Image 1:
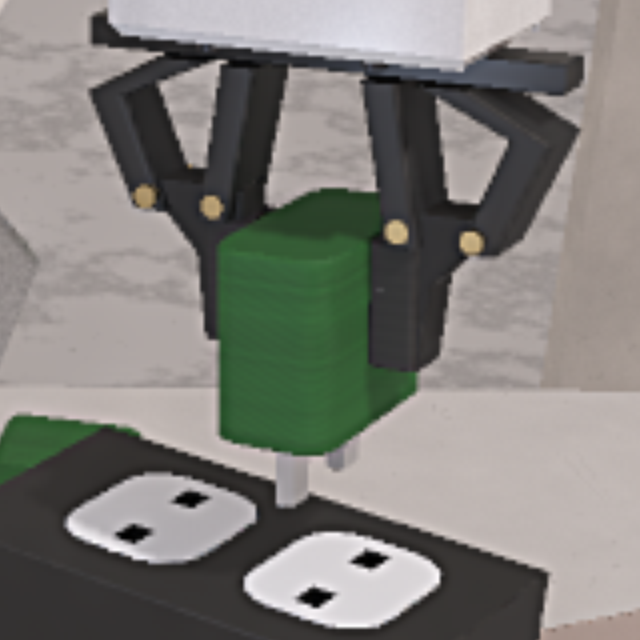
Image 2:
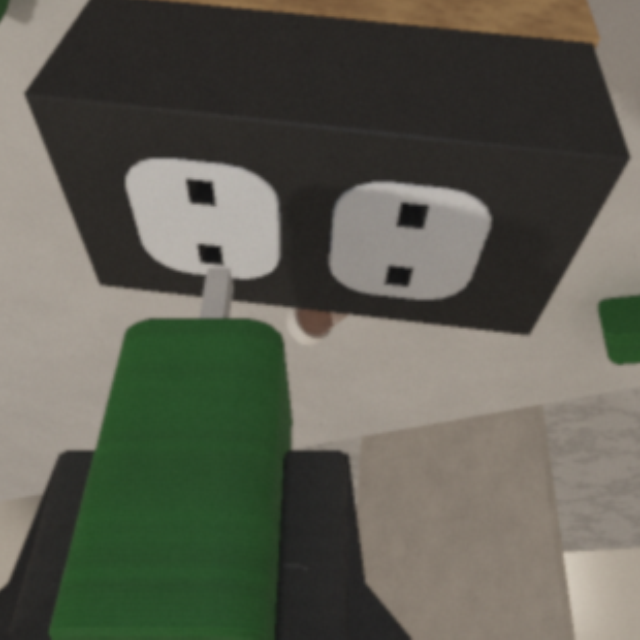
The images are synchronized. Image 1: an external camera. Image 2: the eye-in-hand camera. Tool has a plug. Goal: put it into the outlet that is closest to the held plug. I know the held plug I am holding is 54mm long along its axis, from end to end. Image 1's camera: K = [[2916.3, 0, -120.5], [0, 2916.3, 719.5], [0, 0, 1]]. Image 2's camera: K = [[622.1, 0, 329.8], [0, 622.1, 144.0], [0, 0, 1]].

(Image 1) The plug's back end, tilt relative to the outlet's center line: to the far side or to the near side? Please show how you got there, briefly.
Tip at (317, 483)
50 mm back along its center line: (321, 242)
If it were straight, that would be at (345, 247)
The difference has a component of 4.1 px to the far side
At about 1.82 px/mm, that's 4.1 / 1.82 = 2.3 mm
Its back end leans asin(2.3 / 50) = 3° that way, so its tip points to the near side
Answer: Far side
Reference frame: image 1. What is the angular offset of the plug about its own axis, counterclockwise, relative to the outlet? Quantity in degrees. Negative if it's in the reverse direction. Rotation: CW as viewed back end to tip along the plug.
3
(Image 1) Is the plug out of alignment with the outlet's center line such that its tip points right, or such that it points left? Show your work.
Tip at (317, 483)
50 mm back along its center line: (321, 242)
If it were straight, that would be at (345, 247)
The difference has a component of 23.9 px left
At about 5.24 px/mm, that's 23.9 / 5.24 = 4.6 mm
Its back end leans asin(4.6 / 50) = 5° that way, so its tip points right
Answer: Right
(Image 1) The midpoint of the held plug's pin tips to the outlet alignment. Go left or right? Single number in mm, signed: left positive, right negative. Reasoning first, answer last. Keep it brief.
Tip at (317, 483), outlet at (342, 578)
Gap along the axis ≈ 18.0 mm
Pushed straight in, it lands at (308, 563)
Its miss has a component of 36.0 px left
Scale that way ≈ 4.98 px/mm
Offset = 36.0 / 4.98 = 7.2 mm
Answer: -7.2
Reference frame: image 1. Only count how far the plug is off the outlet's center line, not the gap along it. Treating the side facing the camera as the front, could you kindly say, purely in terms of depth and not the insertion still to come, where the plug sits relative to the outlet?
Behind it
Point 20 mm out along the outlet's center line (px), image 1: (353, 488)
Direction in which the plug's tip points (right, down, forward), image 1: [0.05, 0.89, 0.44]
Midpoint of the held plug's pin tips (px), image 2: (228, 306)
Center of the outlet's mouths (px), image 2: (206, 225)
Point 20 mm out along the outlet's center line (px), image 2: (181, 307)
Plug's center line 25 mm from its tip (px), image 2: (210, 438)
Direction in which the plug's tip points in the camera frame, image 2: [0.00, -0.71, 0.70]
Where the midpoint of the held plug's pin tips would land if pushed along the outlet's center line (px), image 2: (246, 233)
